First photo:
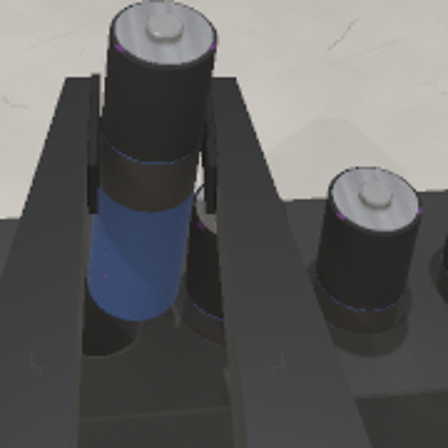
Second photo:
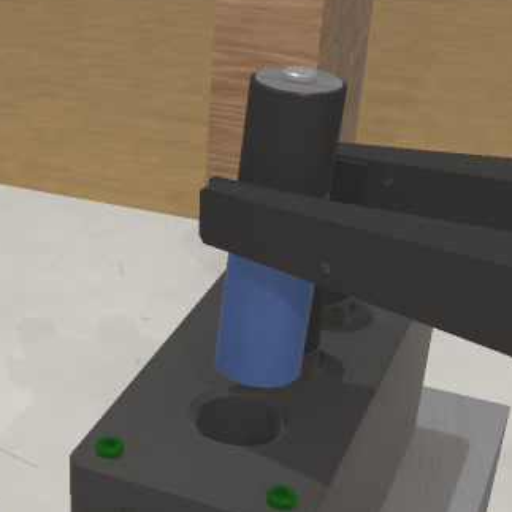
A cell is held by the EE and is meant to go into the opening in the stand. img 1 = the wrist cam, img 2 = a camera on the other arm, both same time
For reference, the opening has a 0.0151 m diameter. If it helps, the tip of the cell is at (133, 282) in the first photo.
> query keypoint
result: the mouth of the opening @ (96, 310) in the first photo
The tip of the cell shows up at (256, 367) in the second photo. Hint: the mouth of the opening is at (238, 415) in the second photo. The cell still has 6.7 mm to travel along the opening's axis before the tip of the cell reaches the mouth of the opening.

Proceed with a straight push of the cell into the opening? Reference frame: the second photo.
Not yet. Swing the cell's back end 2.7° left and 2.2° towards the camera, pivoting on its tip. Shift the cell 2.3 mm left and 5.1 mm towards the camera. Then slide it straight in.
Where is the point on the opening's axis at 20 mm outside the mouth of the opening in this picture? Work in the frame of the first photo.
(97, 220)
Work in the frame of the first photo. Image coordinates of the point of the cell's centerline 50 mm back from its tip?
(163, 31)
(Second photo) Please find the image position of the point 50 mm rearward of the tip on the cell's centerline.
(298, 78)
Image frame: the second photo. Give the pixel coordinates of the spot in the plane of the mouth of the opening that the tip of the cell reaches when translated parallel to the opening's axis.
(253, 400)
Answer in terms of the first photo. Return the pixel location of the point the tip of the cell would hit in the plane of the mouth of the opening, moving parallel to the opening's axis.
(132, 311)
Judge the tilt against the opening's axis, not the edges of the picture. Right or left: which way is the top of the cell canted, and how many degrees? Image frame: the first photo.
Right, 3.1 degrees
